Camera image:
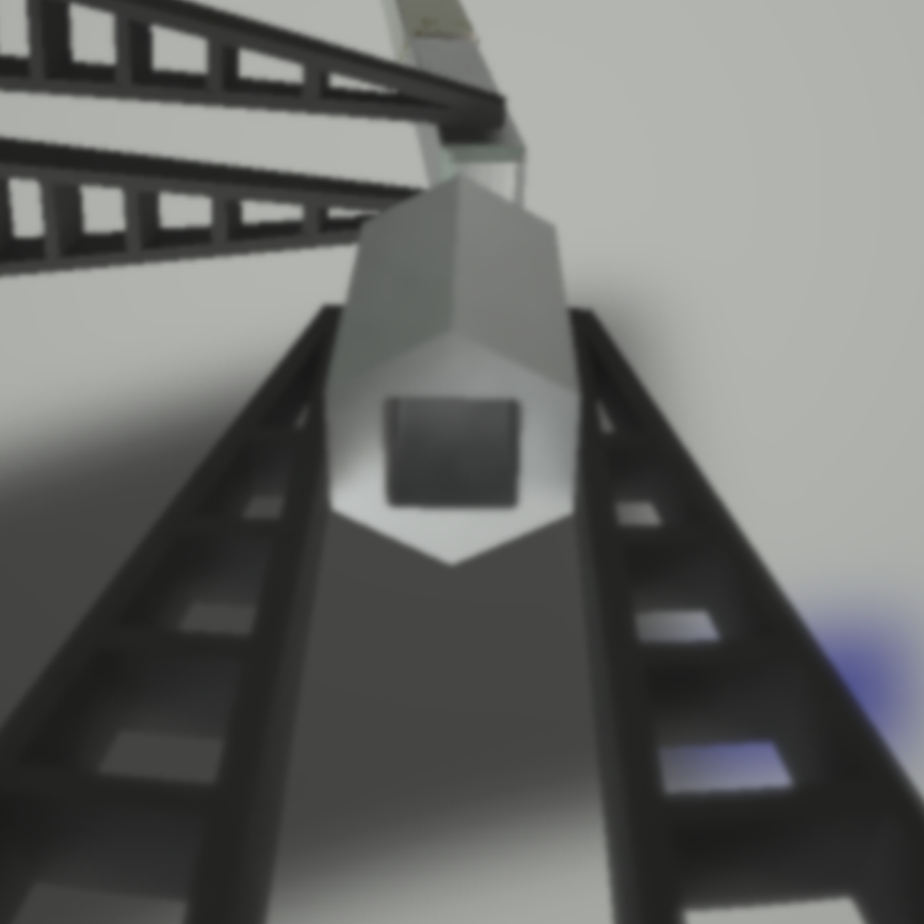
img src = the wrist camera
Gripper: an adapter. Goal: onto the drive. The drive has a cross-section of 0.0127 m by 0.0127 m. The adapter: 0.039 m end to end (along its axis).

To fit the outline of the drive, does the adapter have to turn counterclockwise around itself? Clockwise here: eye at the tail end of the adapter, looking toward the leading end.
no

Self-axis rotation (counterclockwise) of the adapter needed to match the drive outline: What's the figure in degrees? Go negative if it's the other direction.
-2

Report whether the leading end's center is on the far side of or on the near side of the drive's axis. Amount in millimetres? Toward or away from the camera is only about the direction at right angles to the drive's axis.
near side, 1.8 mm

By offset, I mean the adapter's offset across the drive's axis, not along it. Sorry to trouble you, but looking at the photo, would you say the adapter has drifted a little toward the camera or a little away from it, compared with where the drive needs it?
toward

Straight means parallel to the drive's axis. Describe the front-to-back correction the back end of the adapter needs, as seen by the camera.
Leaning away from the camera

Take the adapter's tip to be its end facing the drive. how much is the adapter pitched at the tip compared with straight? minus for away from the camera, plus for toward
-3°

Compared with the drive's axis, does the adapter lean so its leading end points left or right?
right

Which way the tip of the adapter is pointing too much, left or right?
It points too much to the right.

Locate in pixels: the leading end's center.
x=458, y=273

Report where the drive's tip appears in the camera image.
x=484, y=191

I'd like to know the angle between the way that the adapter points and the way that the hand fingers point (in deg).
0°

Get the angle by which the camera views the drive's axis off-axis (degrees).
24°

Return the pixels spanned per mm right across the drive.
6.9

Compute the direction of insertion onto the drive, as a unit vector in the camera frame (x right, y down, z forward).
[-0.14, -0.38, 0.91]

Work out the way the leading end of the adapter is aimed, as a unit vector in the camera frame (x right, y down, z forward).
[-0.01, -0.38, 0.93]

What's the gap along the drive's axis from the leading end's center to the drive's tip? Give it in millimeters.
25.9 mm

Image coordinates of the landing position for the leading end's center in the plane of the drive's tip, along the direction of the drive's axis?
x=437, y=193
